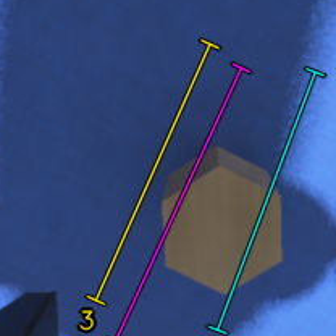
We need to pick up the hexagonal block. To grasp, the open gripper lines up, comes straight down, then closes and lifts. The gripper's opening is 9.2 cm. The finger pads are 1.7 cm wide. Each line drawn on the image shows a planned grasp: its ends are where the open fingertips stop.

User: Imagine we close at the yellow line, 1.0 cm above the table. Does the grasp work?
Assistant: No
